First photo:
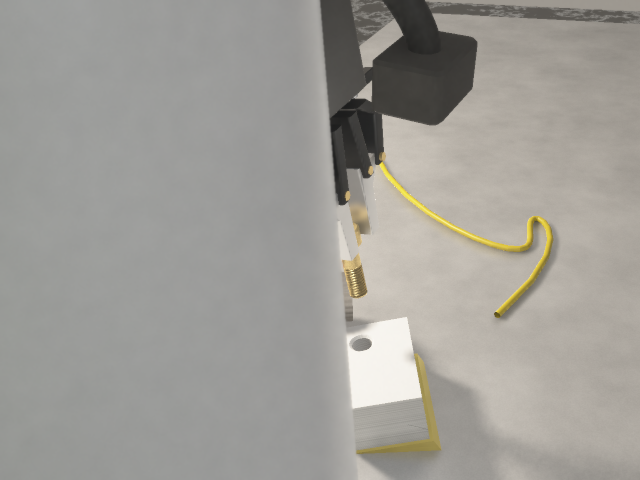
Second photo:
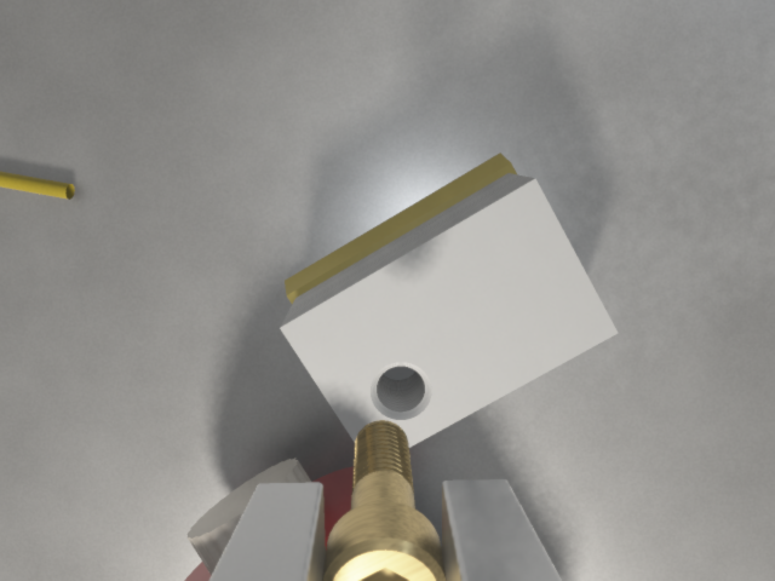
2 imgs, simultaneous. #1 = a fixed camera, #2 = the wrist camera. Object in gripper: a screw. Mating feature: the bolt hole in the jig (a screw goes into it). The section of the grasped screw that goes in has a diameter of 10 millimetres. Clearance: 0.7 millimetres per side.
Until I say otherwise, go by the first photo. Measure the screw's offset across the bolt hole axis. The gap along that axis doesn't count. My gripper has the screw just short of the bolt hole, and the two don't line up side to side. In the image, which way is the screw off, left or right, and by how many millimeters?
Right, 4.6 mm

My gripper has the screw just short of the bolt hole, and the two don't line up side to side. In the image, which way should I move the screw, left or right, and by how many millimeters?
Left, 4.6 mm

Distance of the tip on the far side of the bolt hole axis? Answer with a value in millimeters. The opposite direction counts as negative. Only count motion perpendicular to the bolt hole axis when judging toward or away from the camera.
2.4

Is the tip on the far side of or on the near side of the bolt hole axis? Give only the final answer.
Far side
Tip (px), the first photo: (358, 293)
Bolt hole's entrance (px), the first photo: (361, 342)
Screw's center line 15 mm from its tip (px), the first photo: (353, 270)
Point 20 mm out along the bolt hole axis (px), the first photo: (355, 314)
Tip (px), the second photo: (382, 443)
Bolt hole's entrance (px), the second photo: (401, 391)
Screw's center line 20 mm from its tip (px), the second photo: (382, 503)
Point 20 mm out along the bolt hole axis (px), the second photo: (404, 428)
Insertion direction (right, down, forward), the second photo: [-0.01, -0.21, 0.98]
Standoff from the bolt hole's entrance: 31.5 mm
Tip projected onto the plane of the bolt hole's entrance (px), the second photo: (381, 382)
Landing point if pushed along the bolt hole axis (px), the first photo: (368, 338)
